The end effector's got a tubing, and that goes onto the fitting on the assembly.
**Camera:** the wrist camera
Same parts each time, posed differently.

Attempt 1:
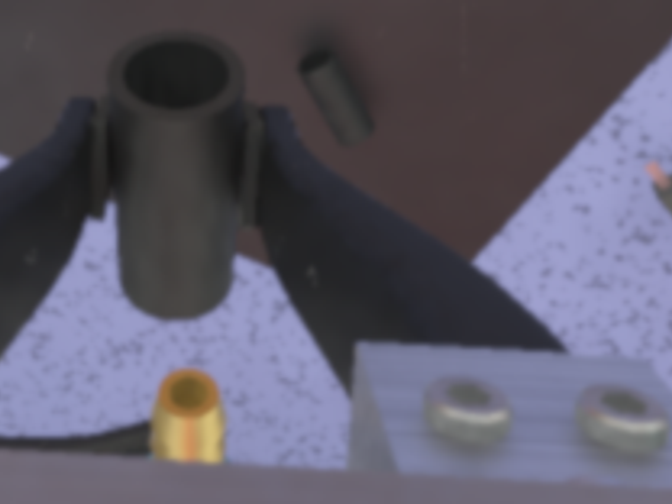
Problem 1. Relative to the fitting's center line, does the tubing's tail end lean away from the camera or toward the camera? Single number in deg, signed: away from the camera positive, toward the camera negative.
-5
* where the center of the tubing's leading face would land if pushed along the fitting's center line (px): (176, 388)
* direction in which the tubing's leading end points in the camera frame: [0.03, 0.75, 0.66]

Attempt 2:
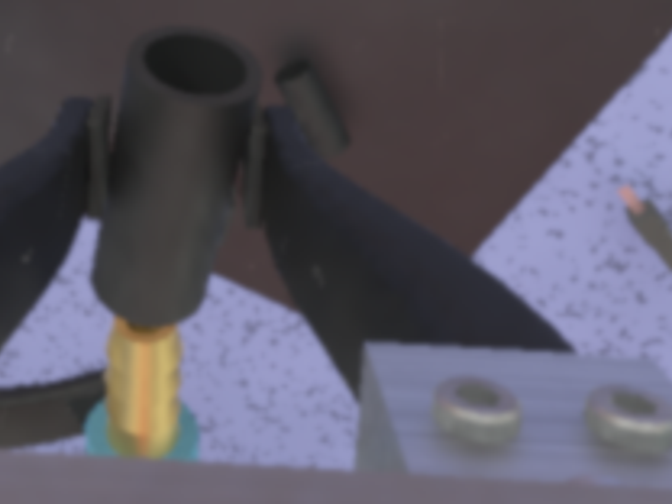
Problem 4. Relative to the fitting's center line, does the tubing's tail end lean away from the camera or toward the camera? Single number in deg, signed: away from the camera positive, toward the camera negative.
-2
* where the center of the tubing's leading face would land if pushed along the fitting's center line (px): (146, 353)
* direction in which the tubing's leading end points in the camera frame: [-0.14, 0.80, 0.58]

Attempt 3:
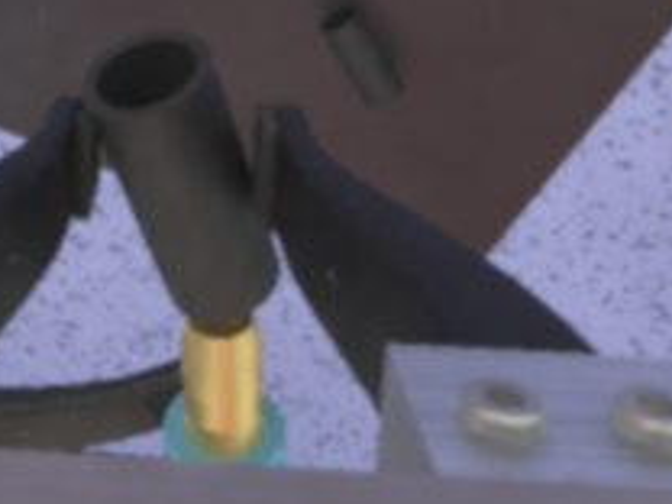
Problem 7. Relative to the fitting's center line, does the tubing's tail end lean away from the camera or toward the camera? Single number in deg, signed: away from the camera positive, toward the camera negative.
-3
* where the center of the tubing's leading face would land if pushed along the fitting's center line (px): (224, 303)
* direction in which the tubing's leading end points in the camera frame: [0.30, 0.75, 0.59]

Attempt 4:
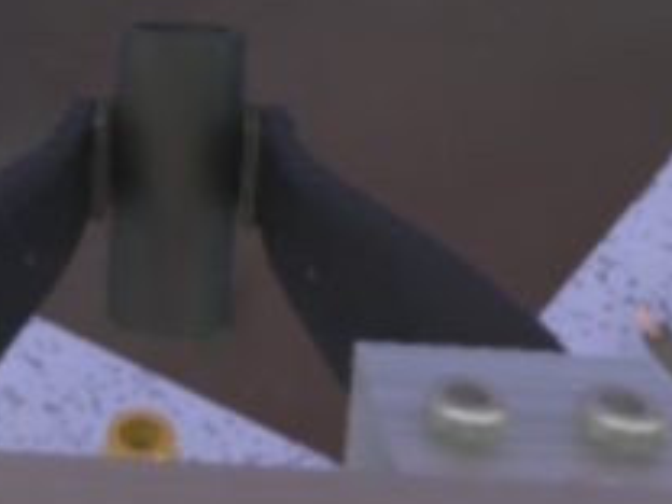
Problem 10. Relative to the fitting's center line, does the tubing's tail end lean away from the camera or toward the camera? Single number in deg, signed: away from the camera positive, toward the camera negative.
16
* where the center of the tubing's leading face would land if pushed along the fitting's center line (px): (163, 427)
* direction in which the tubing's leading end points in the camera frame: [-0.04, 0.98, 0.17]

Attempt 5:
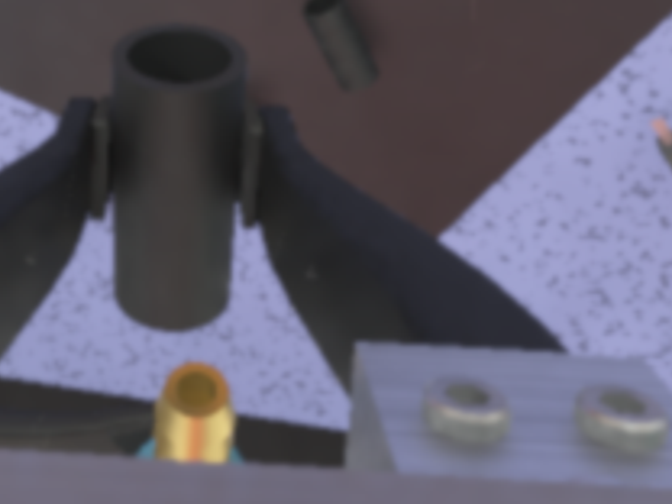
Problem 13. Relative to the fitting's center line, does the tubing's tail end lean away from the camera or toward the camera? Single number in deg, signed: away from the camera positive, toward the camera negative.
9
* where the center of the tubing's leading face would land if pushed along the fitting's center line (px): (168, 369)
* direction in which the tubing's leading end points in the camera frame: [0.00, 0.85, 0.53]

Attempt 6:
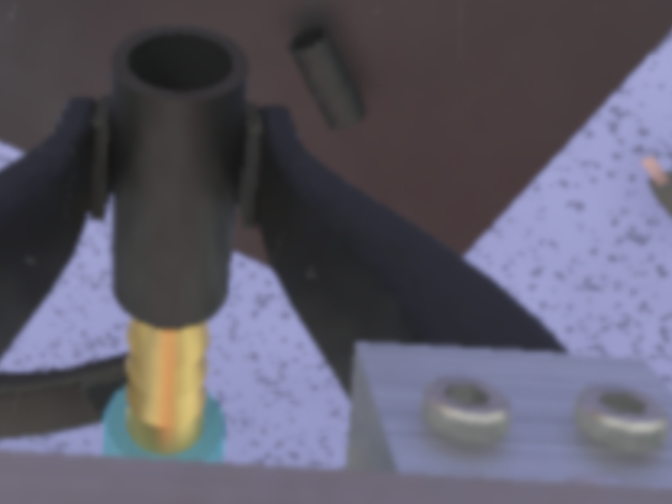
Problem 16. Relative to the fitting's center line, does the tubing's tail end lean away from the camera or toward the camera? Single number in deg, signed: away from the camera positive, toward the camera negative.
0
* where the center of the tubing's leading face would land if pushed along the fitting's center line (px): (169, 305)
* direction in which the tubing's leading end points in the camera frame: [-0.01, 0.82, 0.57]

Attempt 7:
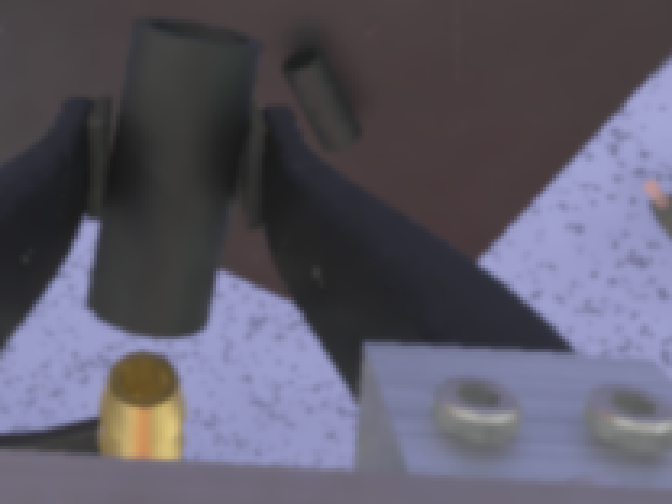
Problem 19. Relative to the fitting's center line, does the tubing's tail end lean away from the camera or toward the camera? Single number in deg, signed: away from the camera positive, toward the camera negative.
23
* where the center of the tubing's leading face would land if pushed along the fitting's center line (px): (145, 357)
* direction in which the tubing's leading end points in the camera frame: [-0.17, 0.96, 0.21]

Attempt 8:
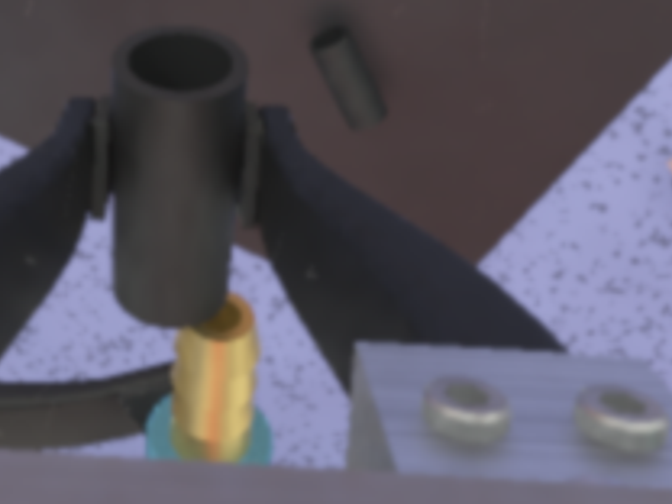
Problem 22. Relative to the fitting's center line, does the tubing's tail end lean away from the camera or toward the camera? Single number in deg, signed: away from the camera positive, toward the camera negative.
0
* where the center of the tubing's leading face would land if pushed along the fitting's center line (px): (170, 288)
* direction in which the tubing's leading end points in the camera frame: [-0.01, 0.82, 0.57]
